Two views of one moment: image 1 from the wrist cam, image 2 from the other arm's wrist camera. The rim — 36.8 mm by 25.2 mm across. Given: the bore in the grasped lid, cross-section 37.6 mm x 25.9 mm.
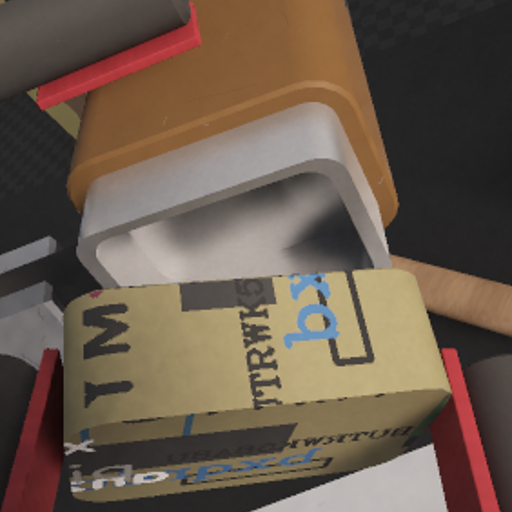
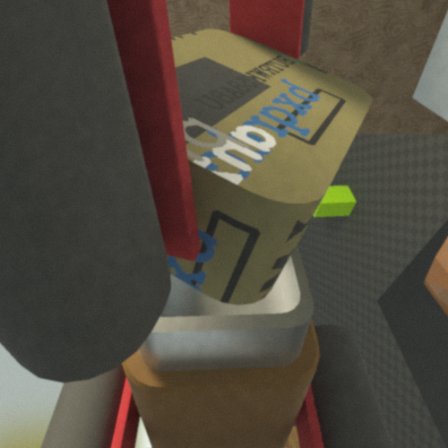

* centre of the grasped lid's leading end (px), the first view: [236, 332]
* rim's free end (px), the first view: [237, 261]
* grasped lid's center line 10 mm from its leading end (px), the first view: [249, 416]
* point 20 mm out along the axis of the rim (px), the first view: [241, 398]
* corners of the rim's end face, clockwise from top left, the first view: [64, 243], [338, 149], [399, 278], [157, 350]
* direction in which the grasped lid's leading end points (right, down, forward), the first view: [-0.15, -0.79, 0.60]
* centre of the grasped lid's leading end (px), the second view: [218, 177]
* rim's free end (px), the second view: [217, 230]
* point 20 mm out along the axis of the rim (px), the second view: [218, 119]
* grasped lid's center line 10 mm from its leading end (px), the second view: [238, 114]
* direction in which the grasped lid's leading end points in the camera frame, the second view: [-0.25, 0.73, 0.63]
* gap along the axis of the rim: 11.1 mm
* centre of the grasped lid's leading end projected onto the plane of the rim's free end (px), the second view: [217, 231]
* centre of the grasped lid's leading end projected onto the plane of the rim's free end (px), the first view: [235, 262]
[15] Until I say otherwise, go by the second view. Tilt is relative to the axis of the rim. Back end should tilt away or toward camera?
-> toward
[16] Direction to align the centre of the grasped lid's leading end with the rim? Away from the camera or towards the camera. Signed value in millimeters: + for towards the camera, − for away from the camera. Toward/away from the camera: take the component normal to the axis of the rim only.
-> -0.3
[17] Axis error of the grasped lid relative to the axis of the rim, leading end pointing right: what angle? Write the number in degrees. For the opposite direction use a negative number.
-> -14
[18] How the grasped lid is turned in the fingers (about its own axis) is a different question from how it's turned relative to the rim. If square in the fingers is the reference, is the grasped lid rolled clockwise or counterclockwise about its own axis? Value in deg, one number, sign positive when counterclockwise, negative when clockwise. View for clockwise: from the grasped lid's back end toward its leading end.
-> -8
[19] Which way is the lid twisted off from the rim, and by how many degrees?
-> Clockwise, 30°
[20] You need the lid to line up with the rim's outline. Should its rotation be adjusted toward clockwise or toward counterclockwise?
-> It should be adjusted toward counterclockwise.
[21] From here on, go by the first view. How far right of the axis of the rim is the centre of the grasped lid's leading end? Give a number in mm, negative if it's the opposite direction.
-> -0.3
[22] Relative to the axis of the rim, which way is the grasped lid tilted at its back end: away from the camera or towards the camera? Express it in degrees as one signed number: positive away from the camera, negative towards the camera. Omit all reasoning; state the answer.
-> 13
